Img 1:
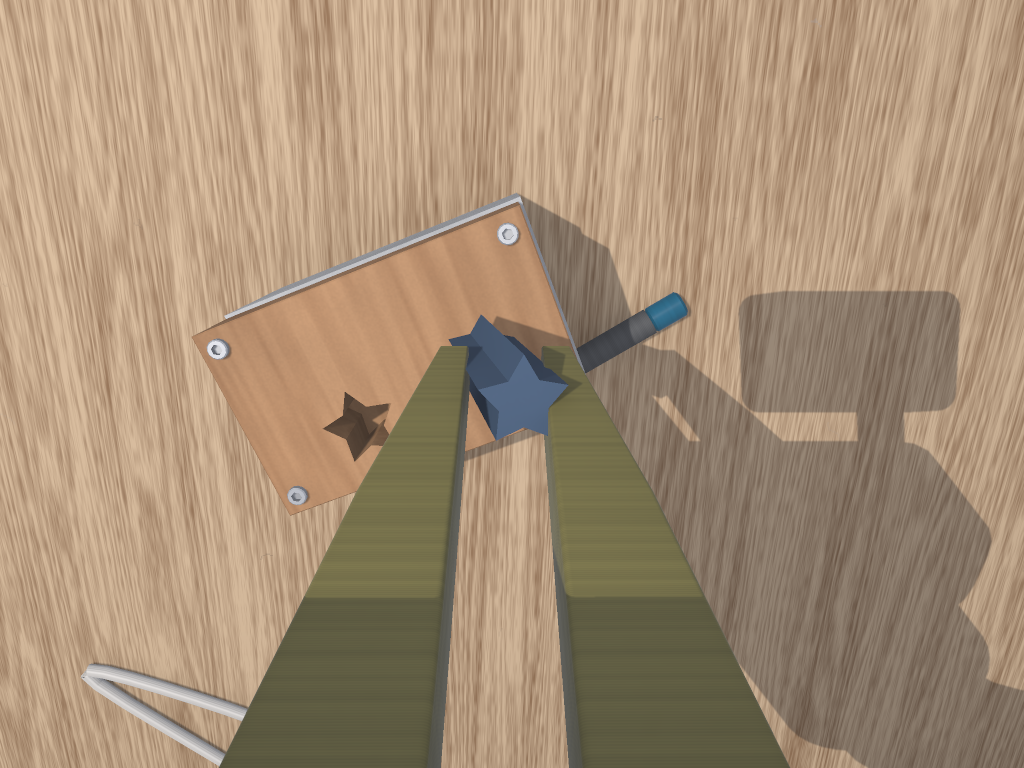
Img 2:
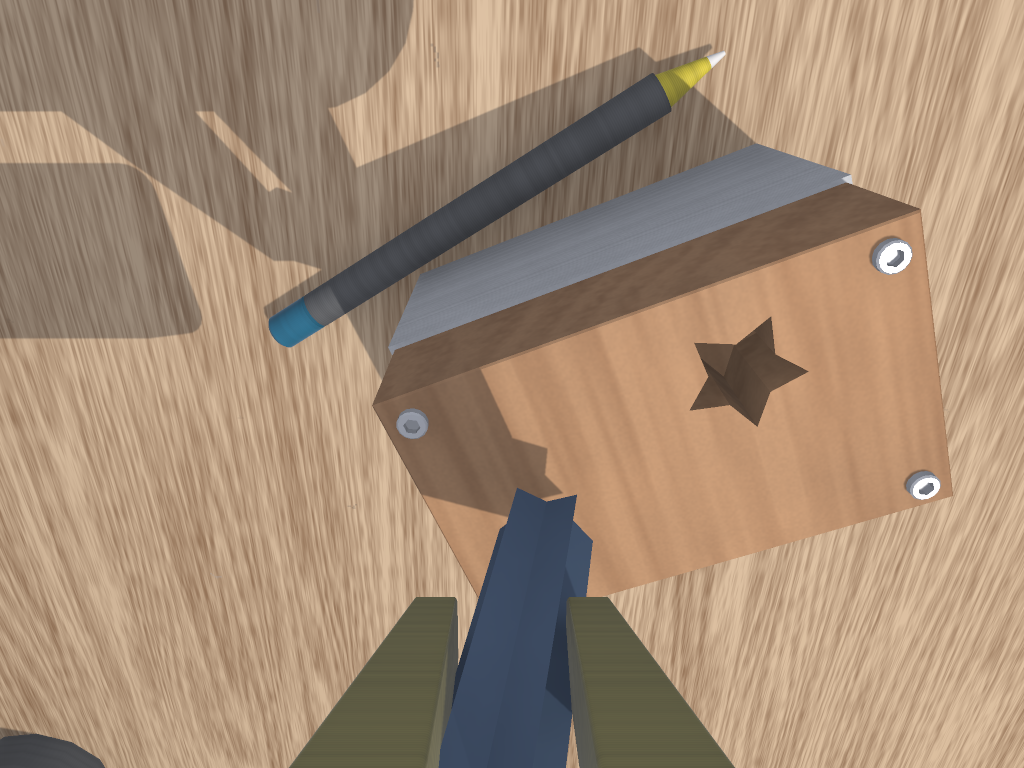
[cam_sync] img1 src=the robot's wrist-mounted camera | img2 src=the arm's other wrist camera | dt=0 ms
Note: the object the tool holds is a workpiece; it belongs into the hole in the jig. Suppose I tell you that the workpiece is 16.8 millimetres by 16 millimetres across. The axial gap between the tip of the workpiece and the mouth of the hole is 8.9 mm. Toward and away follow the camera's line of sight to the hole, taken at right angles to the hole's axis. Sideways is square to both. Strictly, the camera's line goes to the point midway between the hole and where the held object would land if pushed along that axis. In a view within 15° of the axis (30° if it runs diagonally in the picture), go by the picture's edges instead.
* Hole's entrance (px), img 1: [362, 426]
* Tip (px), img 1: [481, 348]
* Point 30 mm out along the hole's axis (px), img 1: [335, 473]
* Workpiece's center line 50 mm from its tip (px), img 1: [523, 401]
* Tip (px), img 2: [546, 523]
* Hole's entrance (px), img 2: [743, 374]
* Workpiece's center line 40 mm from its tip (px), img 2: [499, 737]
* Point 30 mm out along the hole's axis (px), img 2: [816, 473]
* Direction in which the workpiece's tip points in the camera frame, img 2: [0.19, -0.48, 0.86]
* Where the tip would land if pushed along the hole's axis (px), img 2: [543, 493]
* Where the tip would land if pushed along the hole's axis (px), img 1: [482, 340]
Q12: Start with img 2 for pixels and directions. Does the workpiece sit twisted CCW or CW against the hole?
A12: It sits twisted 21° CW.
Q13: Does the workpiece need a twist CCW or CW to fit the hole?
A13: It needs a 21° twist CCW.
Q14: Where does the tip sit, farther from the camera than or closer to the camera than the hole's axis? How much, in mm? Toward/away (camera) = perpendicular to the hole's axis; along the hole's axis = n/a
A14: Farther, 11.2 mm
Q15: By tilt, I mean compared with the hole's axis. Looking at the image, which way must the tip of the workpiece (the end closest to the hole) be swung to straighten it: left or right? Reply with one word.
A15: left
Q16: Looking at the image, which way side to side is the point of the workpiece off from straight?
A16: Right
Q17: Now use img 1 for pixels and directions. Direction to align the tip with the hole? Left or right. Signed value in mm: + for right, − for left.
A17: -21.6
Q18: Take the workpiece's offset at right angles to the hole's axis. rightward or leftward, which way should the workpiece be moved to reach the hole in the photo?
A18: leftward
